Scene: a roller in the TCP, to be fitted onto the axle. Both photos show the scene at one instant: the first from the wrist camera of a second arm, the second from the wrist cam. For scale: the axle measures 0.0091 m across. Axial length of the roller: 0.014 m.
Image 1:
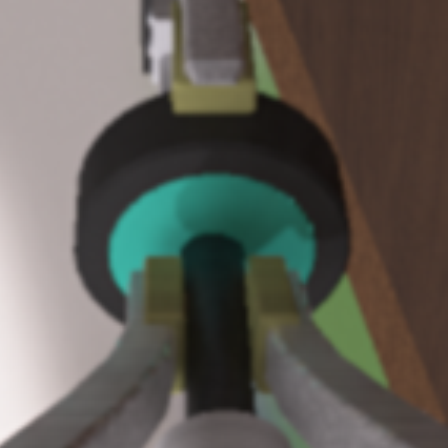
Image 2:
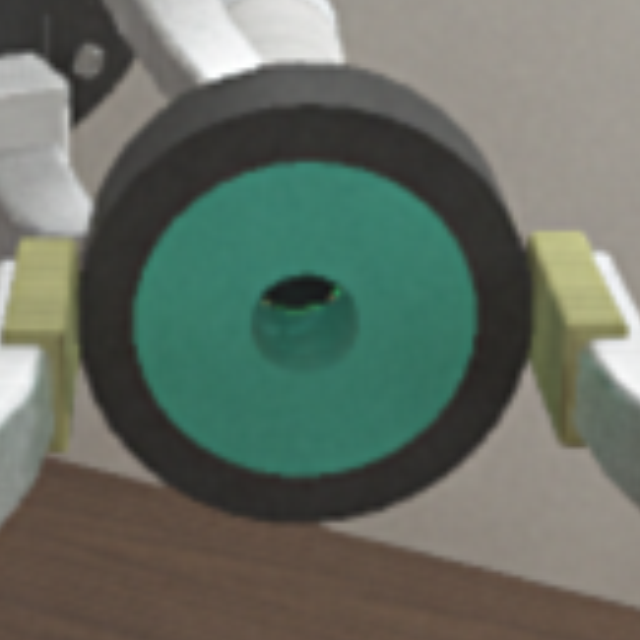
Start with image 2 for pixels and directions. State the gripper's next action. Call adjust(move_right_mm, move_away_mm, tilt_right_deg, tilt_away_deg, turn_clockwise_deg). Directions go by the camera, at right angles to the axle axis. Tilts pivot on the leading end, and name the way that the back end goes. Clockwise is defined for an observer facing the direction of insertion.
adjust(0.0, 0.0, 0, 0, 0)
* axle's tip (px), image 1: (212, 256)
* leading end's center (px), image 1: (212, 256)
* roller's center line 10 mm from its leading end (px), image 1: (210, 210)
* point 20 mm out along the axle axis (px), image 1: (208, 168)
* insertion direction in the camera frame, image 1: [0.00, 0.71, -0.70]
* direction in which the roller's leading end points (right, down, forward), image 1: [0.00, 0.71, -0.70]
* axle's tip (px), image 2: (297, 265)
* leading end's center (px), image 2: (297, 265)
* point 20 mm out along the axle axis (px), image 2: (309, 354)
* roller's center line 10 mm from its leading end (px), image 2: (303, 308)
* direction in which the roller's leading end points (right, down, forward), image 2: [0.00, -0.42, 0.91]
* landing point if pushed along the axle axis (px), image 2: (297, 265)
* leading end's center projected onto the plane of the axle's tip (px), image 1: (212, 256)
